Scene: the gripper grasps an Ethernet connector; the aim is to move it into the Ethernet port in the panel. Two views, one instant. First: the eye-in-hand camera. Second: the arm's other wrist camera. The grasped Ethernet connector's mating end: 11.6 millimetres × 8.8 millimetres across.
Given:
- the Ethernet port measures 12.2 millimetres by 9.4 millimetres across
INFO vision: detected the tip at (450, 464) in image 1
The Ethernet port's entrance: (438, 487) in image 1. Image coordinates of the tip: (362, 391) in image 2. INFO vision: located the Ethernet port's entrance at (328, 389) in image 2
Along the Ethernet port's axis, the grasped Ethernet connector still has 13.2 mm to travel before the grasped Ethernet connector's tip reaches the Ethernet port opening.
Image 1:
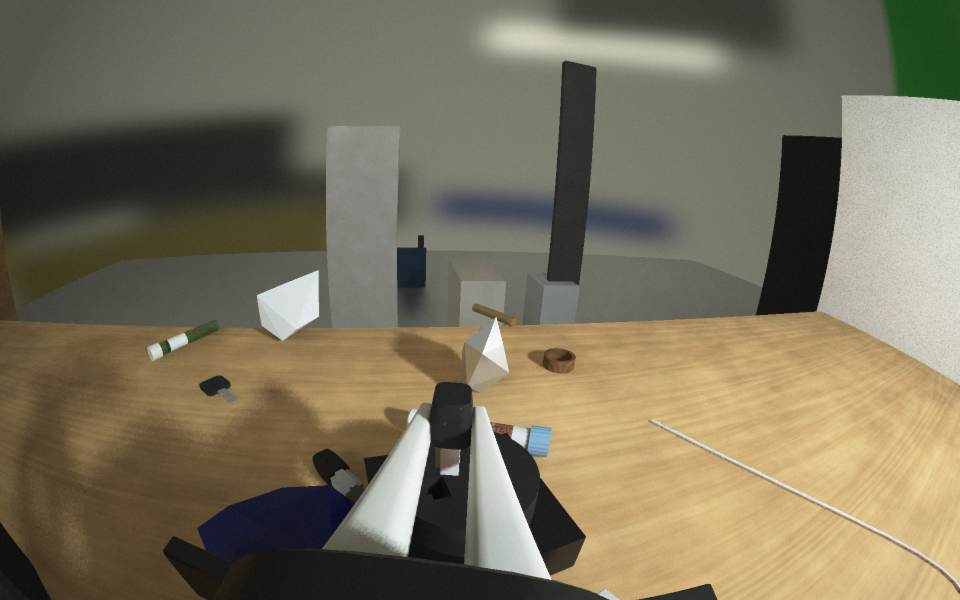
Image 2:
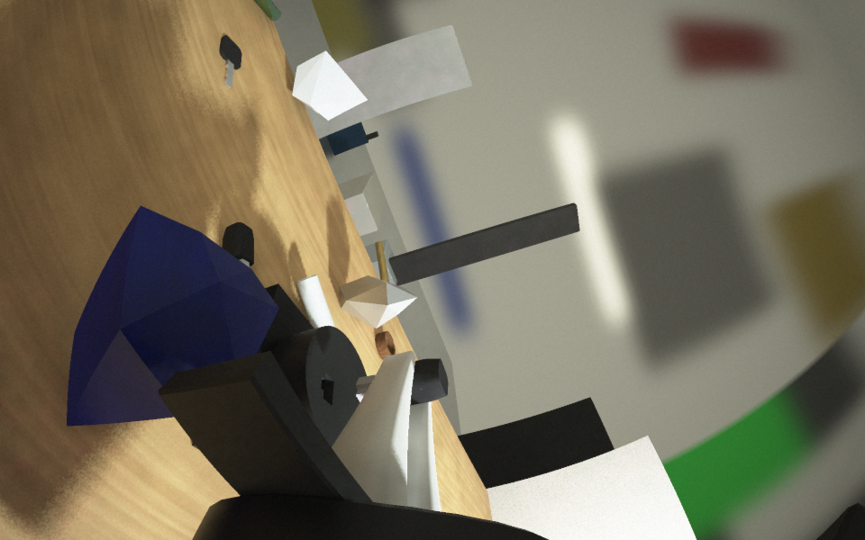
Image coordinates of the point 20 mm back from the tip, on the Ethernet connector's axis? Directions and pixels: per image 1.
(451, 425)
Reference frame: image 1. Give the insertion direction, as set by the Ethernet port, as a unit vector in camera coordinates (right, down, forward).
[-0.05, 0.95, 0.31]
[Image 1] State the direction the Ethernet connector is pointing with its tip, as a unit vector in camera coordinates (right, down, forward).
[-0.06, 0.93, 0.37]
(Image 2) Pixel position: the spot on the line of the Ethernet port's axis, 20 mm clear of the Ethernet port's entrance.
(372, 380)
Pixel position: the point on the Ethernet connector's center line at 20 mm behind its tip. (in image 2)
(408, 383)
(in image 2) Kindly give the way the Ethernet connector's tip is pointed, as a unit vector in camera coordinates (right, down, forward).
[-0.95, 0.26, 0.16]
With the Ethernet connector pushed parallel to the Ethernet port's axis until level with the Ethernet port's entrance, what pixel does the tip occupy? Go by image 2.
(334, 397)
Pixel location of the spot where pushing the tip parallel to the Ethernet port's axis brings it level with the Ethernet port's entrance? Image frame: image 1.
(450, 487)
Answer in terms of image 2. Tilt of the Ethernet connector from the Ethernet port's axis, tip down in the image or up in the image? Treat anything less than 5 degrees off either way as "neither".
neither
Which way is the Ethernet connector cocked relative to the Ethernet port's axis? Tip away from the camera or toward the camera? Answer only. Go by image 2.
Away
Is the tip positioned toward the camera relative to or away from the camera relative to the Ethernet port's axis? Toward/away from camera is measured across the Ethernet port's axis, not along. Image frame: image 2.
Away
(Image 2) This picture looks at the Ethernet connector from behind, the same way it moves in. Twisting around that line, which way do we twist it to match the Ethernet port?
Counterclockwise.
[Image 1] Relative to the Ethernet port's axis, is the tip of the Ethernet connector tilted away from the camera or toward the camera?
Away
